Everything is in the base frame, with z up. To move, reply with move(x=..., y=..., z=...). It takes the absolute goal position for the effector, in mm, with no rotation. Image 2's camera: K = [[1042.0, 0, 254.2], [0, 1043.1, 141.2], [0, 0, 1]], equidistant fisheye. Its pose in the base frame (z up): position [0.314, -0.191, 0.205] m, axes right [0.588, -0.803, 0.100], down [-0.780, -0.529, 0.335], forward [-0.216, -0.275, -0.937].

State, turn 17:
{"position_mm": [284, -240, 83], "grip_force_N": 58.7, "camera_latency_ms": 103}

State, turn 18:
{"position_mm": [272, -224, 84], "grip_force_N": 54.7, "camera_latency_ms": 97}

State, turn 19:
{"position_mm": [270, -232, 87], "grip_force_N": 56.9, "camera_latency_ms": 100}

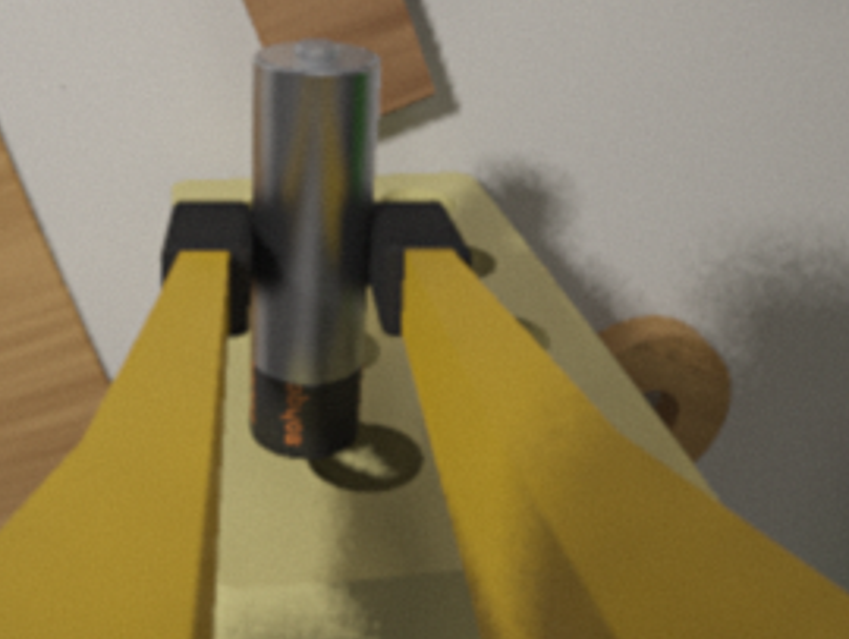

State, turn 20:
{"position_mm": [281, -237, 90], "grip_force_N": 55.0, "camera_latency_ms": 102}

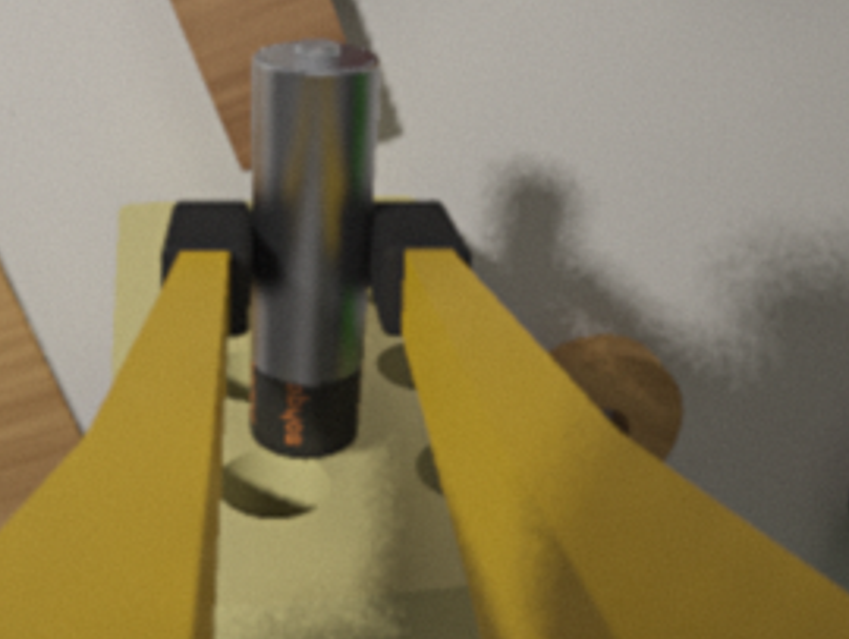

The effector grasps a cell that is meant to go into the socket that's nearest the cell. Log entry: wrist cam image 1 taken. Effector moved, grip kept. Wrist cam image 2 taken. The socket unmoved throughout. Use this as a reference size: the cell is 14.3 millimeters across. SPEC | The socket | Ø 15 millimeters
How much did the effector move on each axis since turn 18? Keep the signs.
[9, -13, 6]

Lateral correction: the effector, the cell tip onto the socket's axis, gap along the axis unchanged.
move(x=279, y=-234, z=93)

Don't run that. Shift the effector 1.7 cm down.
move(x=281, y=-237, z=73)
